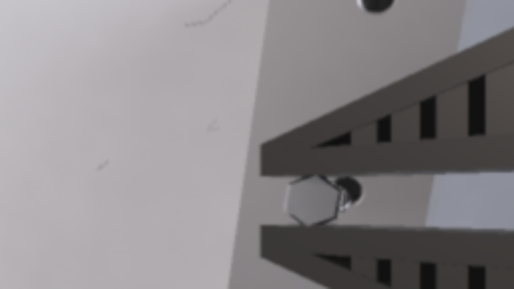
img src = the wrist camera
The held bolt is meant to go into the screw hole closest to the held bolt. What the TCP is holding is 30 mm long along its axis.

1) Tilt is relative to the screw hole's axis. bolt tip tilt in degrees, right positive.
-3.5
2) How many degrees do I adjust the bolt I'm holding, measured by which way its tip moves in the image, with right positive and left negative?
3.5°
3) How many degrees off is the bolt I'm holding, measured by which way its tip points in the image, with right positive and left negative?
-3.5°
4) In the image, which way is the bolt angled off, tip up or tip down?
Tip down
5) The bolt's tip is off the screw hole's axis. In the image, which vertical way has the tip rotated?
Down
